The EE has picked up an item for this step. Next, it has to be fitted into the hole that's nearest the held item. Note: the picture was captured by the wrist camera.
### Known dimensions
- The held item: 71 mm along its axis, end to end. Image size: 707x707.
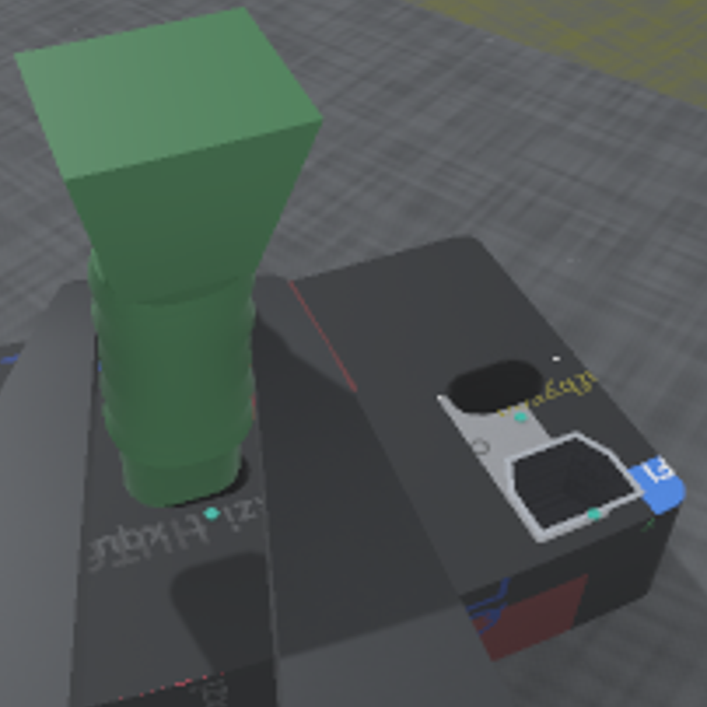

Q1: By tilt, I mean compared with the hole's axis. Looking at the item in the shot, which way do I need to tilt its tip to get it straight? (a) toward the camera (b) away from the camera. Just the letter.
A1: a
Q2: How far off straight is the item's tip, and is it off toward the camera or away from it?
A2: 4°, away from the camera
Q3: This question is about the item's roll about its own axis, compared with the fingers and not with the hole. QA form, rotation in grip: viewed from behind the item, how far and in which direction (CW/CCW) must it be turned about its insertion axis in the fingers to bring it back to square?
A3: 18° CW
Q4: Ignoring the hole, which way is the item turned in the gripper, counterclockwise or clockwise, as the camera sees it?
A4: It's turned counterclockwise in the gripper.
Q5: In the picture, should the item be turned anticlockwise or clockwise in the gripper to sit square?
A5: clockwise
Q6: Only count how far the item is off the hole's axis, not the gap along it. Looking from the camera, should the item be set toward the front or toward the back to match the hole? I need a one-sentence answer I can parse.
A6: It should be set toward the back.
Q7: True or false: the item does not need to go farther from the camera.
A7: False
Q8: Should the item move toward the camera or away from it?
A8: away
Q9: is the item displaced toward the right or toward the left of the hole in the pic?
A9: toward the left
